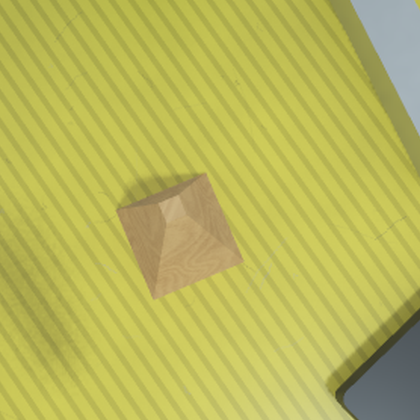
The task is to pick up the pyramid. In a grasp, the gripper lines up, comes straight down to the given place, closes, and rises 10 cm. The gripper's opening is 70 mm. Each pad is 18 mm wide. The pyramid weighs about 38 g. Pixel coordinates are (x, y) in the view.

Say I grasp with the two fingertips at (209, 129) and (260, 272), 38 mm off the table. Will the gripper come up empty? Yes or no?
Yes
